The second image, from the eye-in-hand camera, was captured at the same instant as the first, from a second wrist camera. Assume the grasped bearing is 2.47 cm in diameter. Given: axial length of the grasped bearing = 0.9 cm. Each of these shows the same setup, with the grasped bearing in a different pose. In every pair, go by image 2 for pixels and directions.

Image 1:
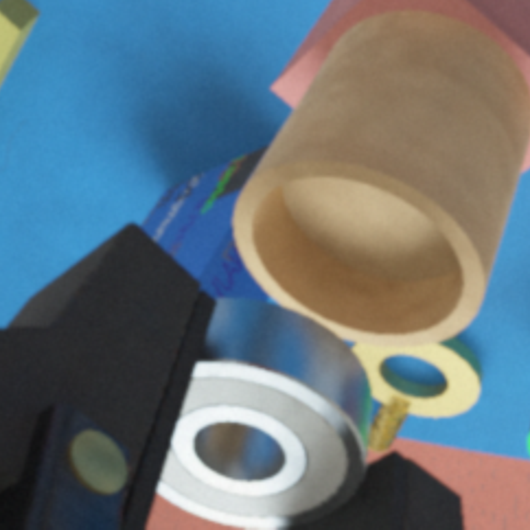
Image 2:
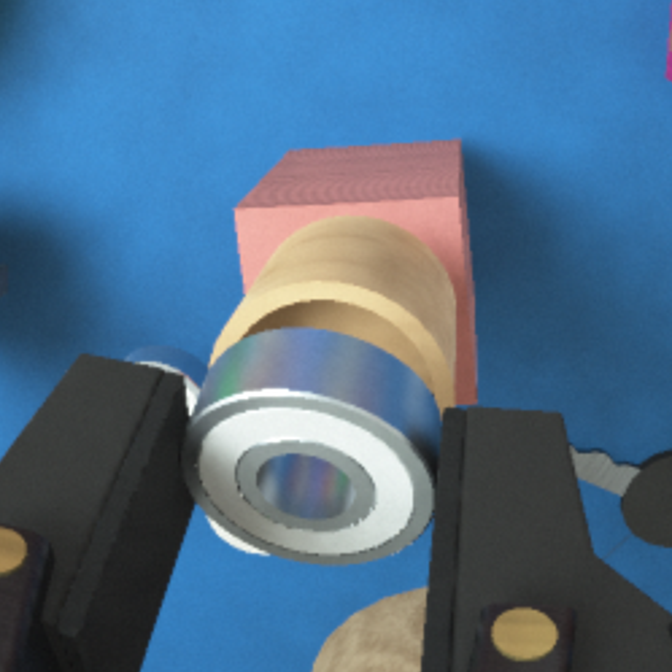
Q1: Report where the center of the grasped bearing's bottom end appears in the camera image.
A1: [320, 421]
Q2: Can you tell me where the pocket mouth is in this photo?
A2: [329, 396]

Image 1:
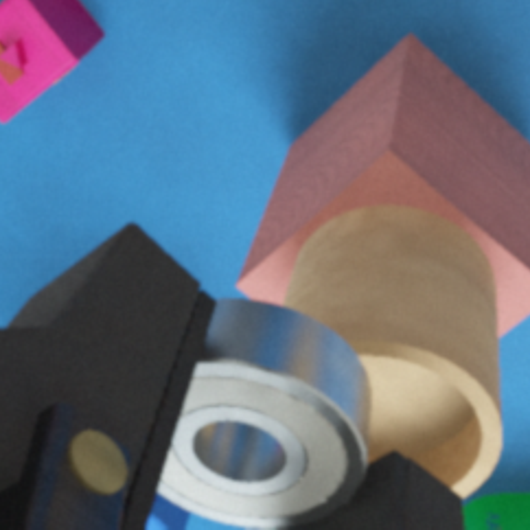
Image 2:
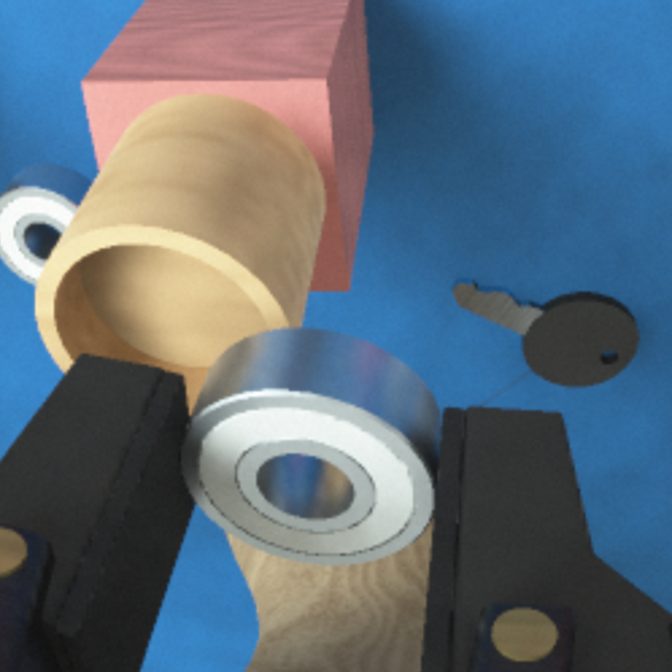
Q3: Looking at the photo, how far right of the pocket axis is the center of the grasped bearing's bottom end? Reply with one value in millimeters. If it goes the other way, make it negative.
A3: +18
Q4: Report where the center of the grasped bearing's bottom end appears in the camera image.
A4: [320, 421]
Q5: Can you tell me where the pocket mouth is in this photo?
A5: [161, 337]
